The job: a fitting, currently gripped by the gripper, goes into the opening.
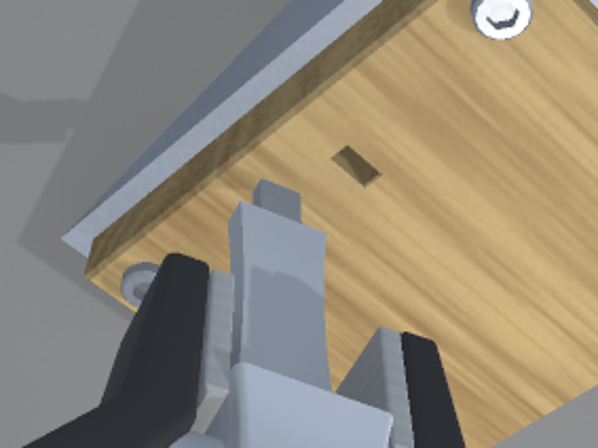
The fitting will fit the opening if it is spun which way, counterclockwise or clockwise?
clockwise

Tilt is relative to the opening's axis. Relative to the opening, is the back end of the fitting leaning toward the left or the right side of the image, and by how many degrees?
Toward the right side, 2 degrees

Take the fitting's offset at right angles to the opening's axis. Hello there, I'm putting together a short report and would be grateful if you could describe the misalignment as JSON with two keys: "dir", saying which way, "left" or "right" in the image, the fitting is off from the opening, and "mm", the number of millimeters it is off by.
{"dir": "left", "mm": 8.6}

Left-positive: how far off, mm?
8.6 mm

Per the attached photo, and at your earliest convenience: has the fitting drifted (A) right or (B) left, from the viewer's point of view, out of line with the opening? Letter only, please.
B

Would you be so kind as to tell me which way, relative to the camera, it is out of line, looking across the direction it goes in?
Away from the camera

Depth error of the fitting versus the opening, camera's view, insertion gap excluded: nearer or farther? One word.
farther

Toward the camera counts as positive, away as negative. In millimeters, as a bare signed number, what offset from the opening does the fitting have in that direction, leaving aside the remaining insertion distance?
-1.3
